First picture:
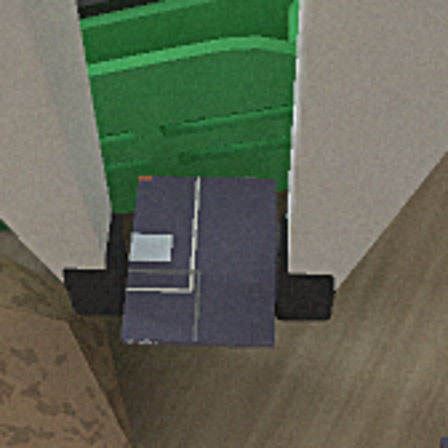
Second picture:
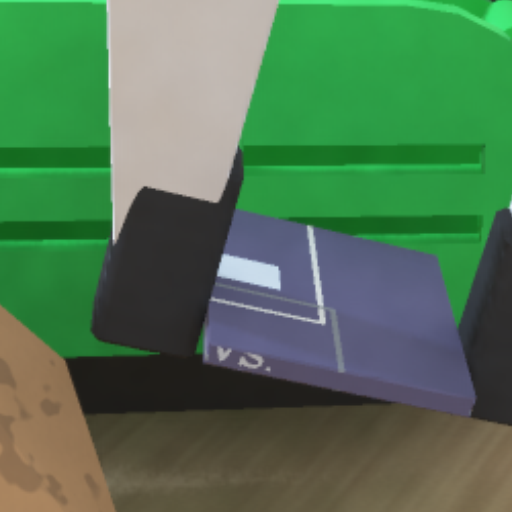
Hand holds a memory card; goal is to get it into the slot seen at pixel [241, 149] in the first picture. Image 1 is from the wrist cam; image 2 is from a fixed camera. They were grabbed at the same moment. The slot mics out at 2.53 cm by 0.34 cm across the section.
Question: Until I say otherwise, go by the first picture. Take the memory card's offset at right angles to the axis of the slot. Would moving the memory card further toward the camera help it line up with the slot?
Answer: No

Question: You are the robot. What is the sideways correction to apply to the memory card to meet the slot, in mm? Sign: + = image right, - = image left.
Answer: +6 mm

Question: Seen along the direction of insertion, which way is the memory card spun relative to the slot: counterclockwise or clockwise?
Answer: It's spun clockwise.

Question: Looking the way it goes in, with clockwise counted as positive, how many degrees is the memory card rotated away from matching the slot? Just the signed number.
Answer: +15
